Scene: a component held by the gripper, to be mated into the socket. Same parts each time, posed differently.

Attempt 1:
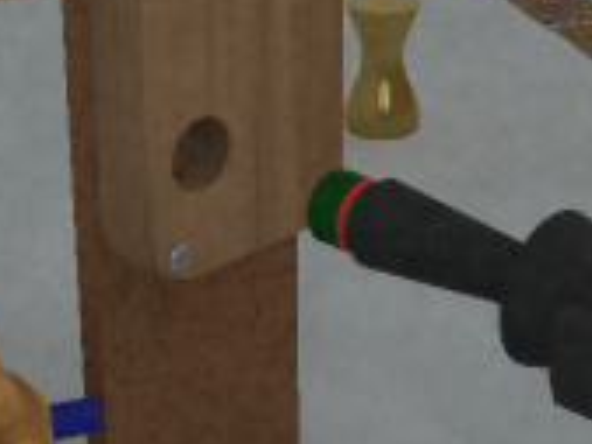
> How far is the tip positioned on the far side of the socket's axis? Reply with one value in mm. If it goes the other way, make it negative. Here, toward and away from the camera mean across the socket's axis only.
-0.1
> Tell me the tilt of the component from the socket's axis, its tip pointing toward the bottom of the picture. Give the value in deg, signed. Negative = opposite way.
0

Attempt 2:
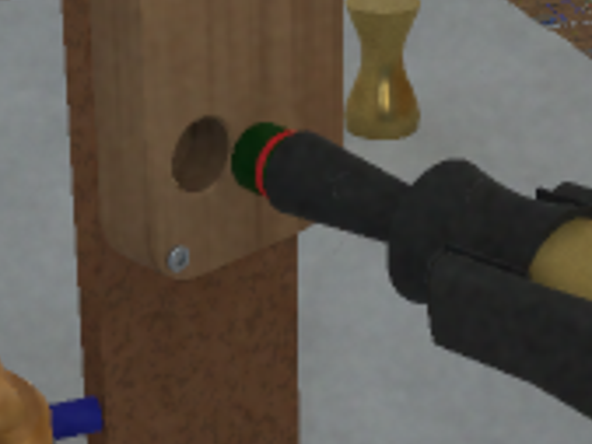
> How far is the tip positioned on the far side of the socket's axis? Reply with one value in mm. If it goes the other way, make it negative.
5.9
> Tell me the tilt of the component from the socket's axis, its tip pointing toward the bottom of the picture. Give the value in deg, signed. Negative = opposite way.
-2

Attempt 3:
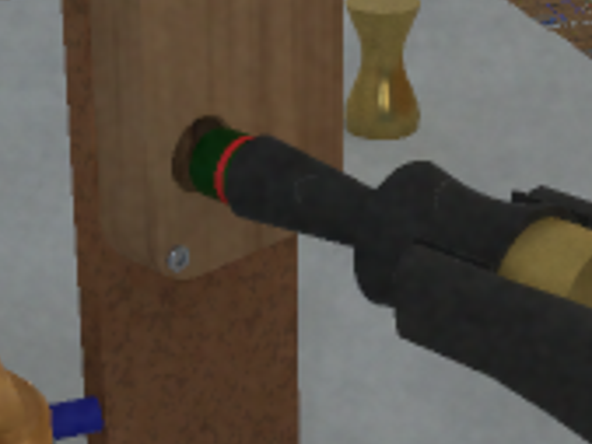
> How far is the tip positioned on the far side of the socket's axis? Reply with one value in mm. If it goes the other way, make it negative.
0.0
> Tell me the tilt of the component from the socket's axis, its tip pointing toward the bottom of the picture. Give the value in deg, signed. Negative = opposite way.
0

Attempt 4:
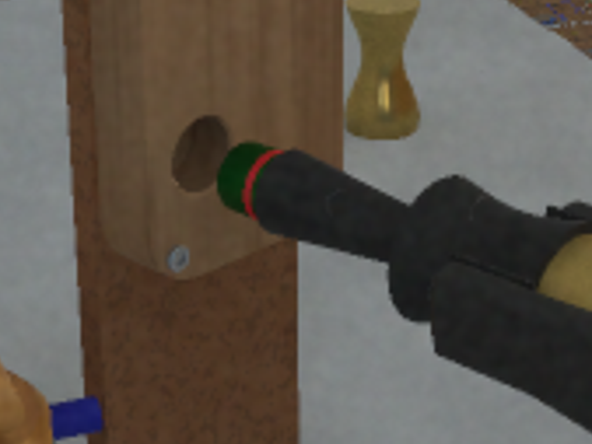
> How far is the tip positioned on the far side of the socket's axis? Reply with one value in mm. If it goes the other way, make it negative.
1.9
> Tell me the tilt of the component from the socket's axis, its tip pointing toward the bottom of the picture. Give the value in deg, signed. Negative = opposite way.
0

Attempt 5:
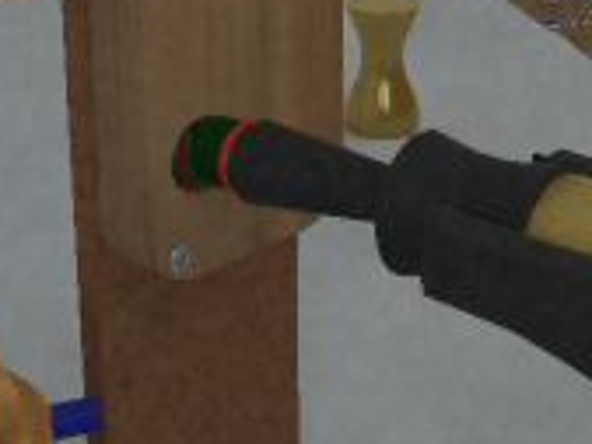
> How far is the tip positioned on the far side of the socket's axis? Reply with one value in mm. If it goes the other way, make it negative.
0.8
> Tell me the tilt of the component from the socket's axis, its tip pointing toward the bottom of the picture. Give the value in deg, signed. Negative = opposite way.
5
